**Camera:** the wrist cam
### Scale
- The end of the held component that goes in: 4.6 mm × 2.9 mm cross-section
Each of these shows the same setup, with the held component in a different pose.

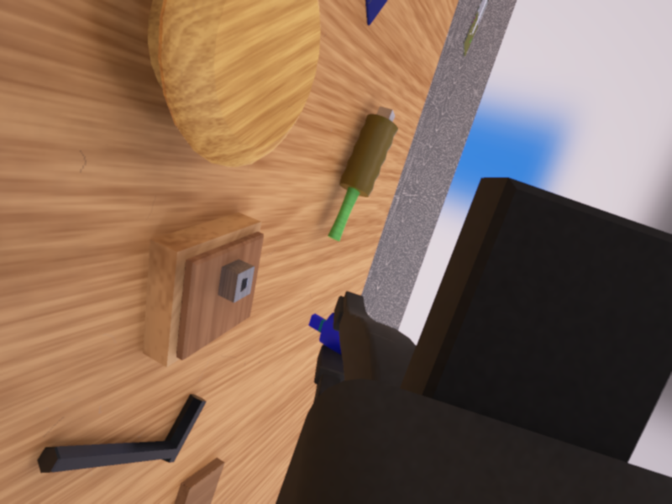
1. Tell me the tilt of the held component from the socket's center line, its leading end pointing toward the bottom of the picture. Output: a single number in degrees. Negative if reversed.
-4.9
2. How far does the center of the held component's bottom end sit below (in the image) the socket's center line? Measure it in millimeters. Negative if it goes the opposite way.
0.8
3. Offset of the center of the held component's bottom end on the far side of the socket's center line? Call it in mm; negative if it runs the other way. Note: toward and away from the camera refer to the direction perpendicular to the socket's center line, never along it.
3.0
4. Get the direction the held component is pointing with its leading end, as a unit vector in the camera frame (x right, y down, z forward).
[-0.84, -0.43, 0.33]

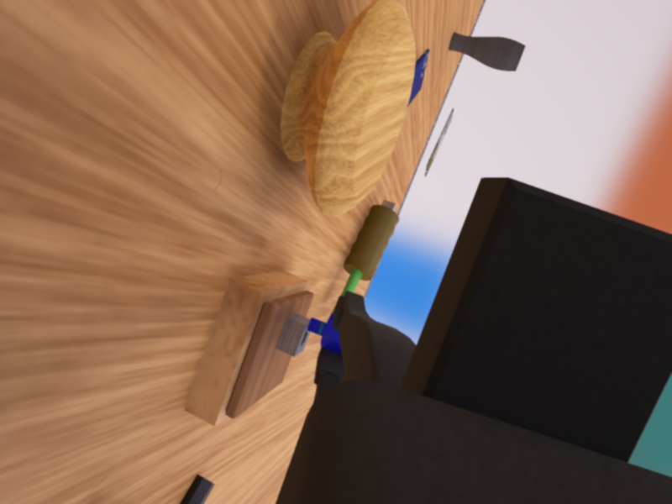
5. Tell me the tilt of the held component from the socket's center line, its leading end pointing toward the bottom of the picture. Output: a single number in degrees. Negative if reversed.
1.8
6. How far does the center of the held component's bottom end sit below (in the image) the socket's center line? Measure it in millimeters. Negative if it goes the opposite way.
-5.4
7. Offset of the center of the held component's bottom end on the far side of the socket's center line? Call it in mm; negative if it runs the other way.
-2.3
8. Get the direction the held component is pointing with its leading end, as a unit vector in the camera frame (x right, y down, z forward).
[-0.91, -0.32, 0.25]

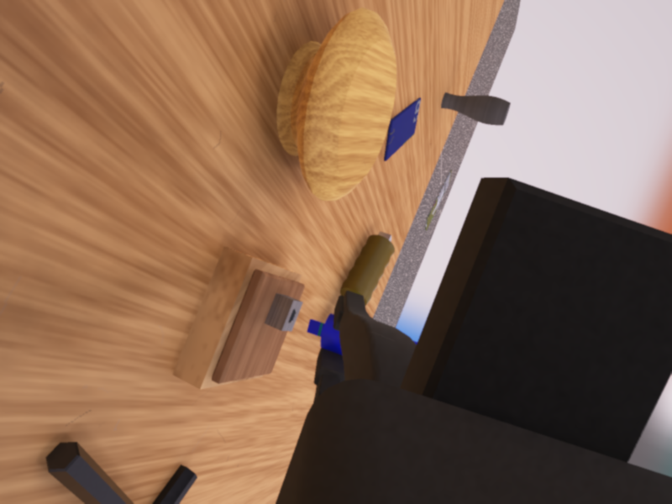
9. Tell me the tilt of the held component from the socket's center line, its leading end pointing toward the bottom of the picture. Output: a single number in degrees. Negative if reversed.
3.9
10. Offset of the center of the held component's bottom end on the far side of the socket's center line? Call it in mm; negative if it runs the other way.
-4.9
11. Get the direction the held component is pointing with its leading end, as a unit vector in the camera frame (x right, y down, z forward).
[-0.92, -0.26, 0.30]

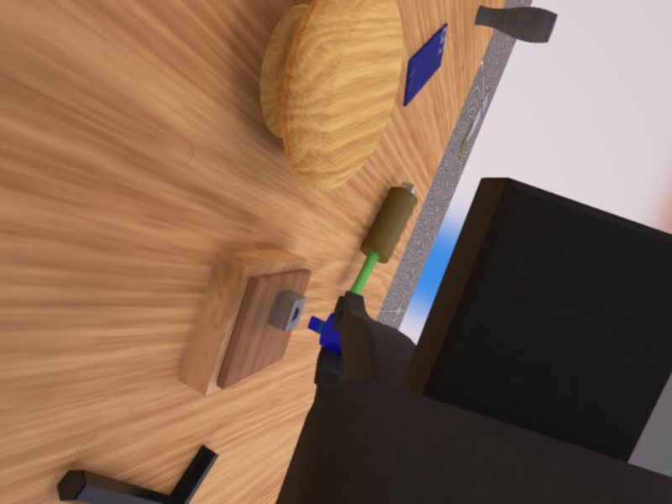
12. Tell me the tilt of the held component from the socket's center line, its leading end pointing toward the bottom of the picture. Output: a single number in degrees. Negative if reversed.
0.0
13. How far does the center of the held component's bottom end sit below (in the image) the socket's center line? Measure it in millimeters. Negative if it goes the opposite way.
0.0
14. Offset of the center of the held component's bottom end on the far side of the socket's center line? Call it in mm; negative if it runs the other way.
0.0
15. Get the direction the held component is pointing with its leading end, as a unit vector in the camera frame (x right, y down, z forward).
[-0.87, -0.36, 0.33]

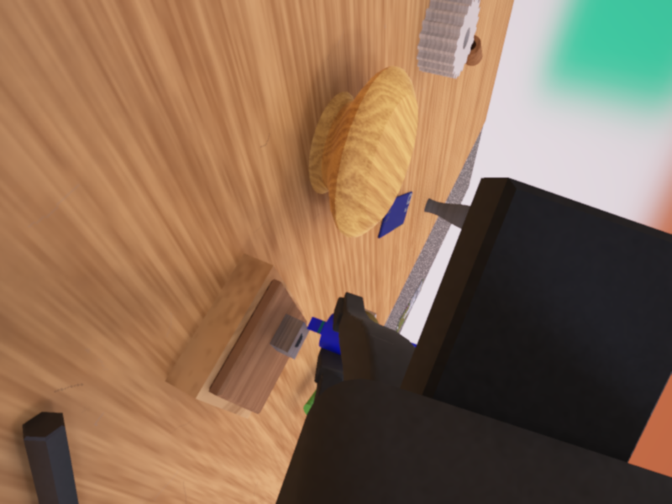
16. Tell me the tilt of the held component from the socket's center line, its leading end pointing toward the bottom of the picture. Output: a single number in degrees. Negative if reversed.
3.0
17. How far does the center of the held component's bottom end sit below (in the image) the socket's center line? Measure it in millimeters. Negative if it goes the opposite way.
-6.6
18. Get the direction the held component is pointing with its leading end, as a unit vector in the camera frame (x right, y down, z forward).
[-0.91, -0.29, 0.30]

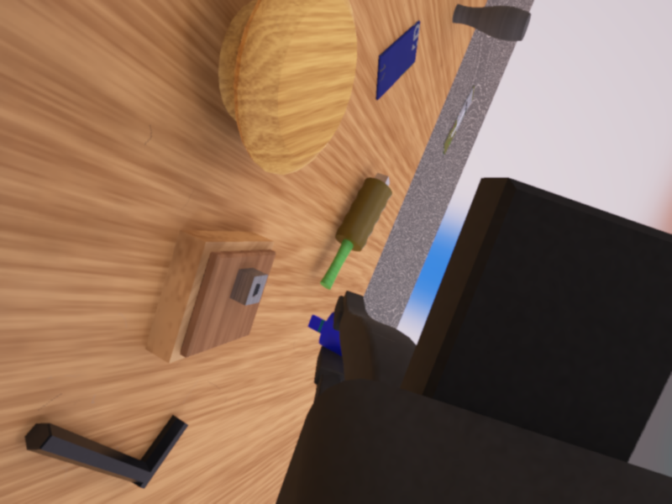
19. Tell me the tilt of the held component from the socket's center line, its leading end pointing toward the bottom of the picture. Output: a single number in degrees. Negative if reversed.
-1.6
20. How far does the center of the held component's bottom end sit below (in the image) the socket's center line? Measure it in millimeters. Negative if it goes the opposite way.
1.1
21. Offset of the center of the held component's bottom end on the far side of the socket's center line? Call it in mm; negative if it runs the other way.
-4.3
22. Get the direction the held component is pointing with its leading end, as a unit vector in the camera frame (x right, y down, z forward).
[-0.86, -0.39, 0.33]

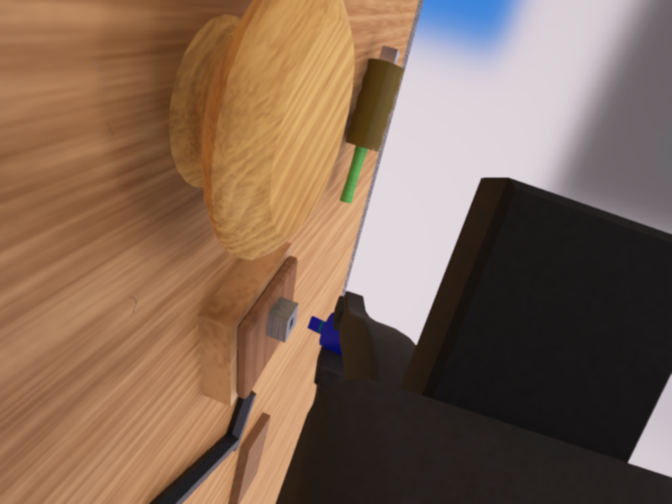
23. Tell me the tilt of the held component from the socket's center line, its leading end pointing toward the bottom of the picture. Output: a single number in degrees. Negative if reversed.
-4.4
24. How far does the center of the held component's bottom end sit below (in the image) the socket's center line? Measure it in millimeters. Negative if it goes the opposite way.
-2.8
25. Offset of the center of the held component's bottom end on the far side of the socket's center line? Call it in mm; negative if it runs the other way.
-5.1
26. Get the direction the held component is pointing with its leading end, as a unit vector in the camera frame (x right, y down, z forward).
[-0.87, -0.36, 0.33]

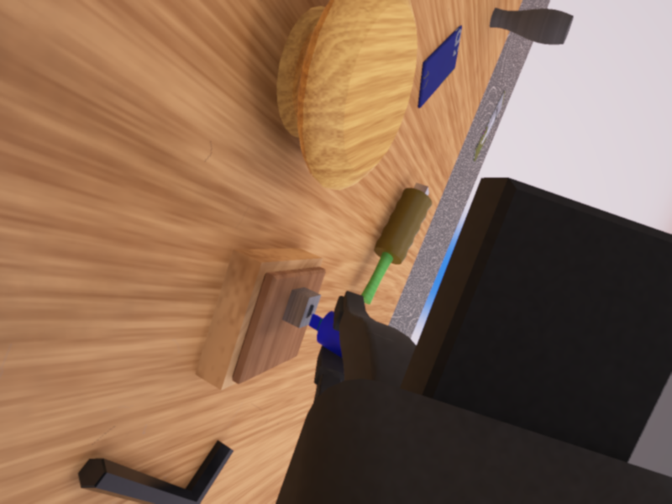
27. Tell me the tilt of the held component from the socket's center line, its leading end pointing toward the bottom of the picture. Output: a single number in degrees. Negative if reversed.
-4.1
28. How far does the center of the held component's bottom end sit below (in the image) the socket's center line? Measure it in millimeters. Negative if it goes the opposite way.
2.1
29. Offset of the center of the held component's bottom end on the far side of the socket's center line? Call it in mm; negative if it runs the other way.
-0.1
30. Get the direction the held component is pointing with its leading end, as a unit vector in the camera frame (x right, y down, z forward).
[-0.75, -0.35, 0.57]
